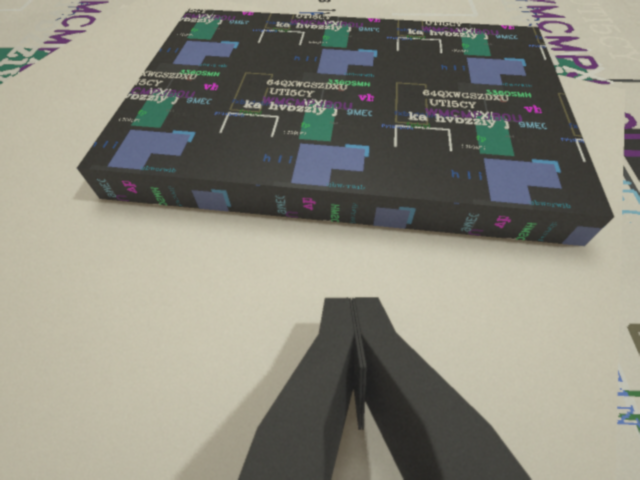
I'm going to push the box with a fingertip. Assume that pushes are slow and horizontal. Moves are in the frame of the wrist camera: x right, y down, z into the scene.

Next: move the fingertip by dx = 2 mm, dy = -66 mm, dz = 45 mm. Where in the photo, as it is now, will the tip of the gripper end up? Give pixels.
(347, 160)

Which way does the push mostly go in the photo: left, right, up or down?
up

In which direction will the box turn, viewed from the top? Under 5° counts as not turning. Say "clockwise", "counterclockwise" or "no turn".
no turn
